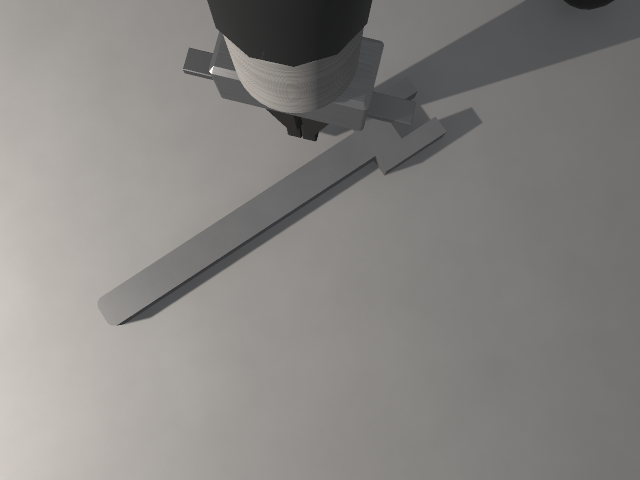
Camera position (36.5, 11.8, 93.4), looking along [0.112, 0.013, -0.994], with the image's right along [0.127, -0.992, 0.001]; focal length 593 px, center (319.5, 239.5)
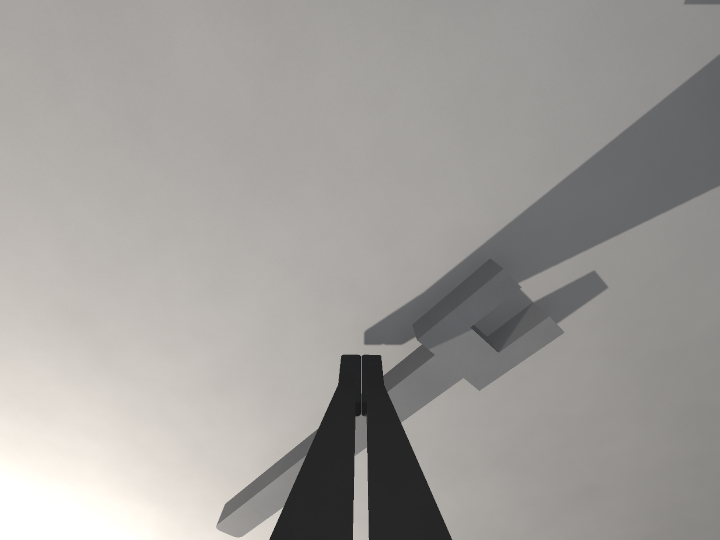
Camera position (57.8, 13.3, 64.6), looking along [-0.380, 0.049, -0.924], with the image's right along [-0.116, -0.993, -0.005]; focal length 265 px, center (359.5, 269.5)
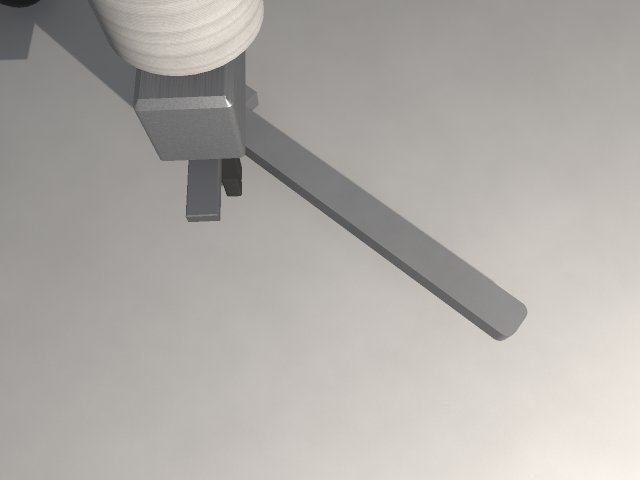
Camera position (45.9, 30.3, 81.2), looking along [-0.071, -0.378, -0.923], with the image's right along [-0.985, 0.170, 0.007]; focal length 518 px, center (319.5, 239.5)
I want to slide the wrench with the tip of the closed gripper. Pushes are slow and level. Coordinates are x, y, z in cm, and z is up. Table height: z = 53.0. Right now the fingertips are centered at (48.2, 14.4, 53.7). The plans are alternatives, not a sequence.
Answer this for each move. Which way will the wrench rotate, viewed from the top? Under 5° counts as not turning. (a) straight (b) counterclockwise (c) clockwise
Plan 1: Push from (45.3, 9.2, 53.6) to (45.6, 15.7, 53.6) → b
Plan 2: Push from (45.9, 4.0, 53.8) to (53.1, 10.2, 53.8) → b
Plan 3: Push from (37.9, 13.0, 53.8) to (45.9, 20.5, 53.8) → c
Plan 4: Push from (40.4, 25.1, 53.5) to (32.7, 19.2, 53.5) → b
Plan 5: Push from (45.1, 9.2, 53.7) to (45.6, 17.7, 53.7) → b
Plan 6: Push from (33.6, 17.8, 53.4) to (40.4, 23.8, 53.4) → c
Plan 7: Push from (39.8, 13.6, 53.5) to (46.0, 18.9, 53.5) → c
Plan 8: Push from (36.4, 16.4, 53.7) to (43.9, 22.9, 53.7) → c
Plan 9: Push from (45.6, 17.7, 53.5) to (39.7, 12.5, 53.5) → b
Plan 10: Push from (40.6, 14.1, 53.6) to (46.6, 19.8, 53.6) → c
